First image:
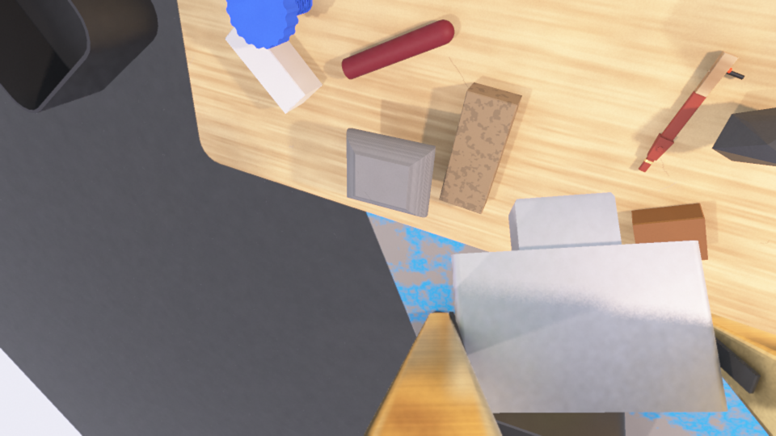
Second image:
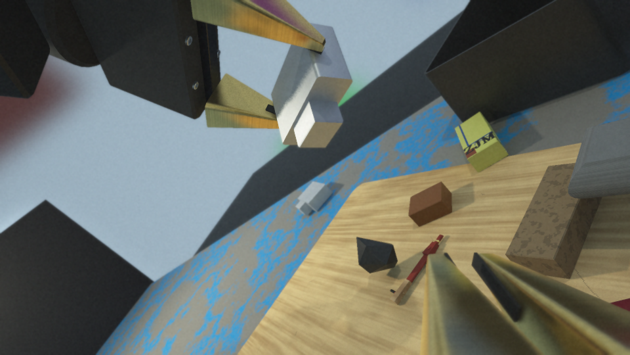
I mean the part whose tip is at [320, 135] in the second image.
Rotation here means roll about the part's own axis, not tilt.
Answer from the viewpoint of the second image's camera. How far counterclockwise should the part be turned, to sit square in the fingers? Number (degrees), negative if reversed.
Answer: 11.6

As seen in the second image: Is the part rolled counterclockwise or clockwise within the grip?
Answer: clockwise

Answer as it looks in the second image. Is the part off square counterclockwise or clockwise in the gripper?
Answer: clockwise

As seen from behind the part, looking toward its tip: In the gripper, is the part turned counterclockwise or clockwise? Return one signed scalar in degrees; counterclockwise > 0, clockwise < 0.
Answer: 11.6
